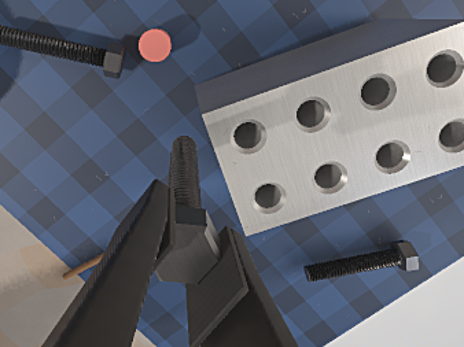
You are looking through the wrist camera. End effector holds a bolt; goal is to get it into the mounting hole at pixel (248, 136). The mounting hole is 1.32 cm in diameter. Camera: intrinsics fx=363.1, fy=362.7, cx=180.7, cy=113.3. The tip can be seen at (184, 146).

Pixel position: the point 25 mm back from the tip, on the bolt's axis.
(183, 170)

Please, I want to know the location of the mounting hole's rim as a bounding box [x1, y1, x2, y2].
[234, 123, 262, 150]

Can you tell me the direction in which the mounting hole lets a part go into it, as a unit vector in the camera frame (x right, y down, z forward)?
[-0.02, -0.26, 0.97]

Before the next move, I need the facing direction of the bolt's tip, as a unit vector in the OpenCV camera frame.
[0.01, -0.30, 0.95]

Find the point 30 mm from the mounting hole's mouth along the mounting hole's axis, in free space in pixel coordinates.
(263, 161)

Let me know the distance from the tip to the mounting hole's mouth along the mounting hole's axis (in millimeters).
0.4

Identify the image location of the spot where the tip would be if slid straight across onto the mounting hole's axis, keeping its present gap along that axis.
(248, 137)

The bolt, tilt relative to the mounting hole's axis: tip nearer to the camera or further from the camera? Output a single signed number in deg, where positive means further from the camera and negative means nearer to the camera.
-2

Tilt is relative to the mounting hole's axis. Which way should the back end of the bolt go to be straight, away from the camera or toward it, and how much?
Toward the camera, 2 degrees.

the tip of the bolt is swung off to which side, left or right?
right
